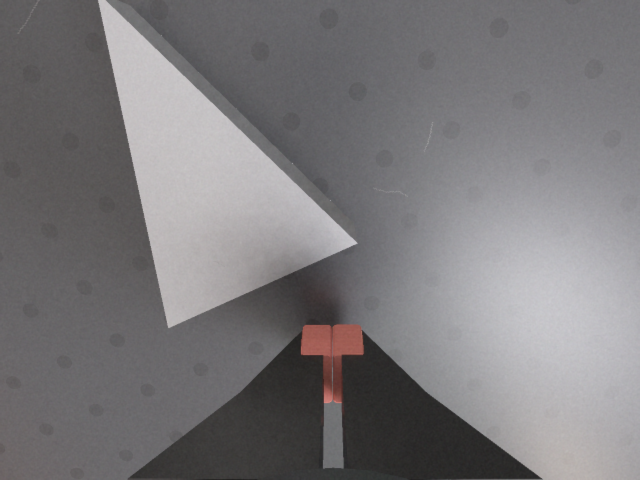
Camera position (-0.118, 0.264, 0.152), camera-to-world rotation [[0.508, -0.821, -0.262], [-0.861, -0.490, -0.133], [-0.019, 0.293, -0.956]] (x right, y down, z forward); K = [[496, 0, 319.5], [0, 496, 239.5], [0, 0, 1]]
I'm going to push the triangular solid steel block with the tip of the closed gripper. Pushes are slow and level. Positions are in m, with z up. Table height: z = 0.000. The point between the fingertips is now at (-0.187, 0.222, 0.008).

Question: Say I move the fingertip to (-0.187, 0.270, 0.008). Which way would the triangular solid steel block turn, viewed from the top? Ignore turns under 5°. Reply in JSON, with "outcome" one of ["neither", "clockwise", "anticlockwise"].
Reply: {"outcome": "clockwise"}

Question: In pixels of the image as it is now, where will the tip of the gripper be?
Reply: (200, 277)

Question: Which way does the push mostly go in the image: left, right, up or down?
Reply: left

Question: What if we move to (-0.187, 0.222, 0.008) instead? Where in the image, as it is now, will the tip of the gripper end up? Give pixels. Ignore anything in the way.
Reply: (331, 347)
